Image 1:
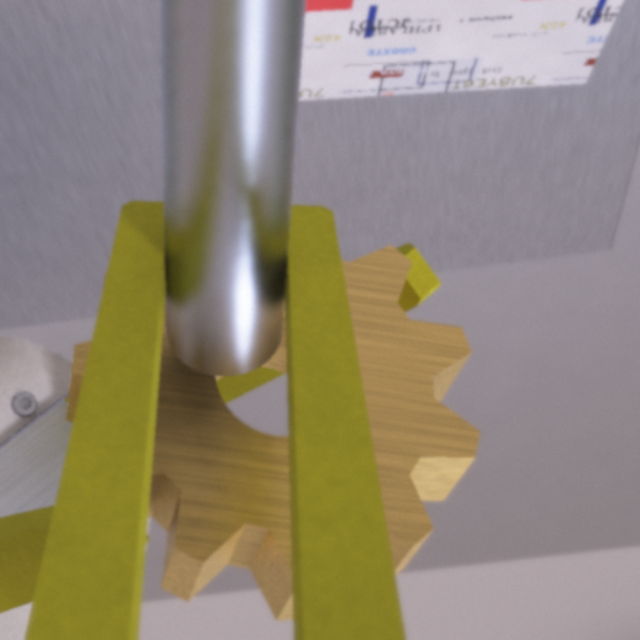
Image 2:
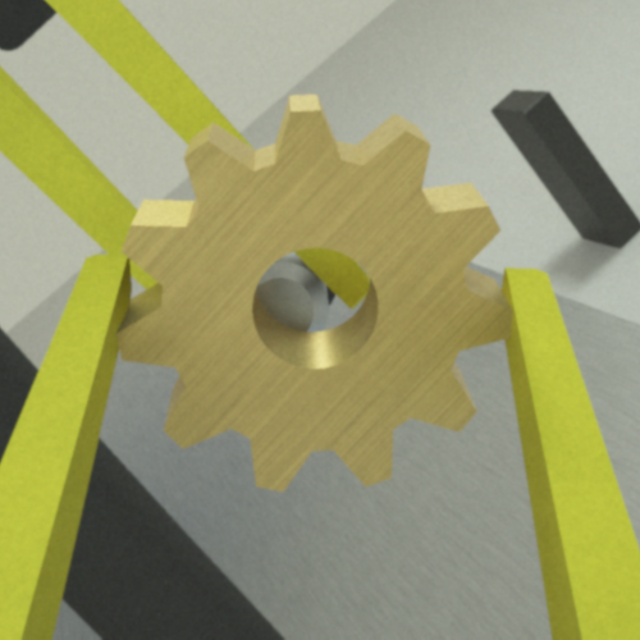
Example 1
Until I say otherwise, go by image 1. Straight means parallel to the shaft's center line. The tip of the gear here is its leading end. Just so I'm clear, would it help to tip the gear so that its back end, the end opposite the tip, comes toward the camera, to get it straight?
Yes
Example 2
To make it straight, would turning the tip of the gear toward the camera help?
No
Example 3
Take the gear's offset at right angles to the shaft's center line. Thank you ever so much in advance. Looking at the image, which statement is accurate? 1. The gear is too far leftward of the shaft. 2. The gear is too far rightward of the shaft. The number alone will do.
2
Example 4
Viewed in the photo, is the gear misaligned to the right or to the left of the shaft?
Right
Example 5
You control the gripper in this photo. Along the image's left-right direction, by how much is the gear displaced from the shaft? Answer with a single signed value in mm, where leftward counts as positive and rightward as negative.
-6.2 mm
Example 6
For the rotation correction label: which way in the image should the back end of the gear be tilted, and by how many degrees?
Right, 8°
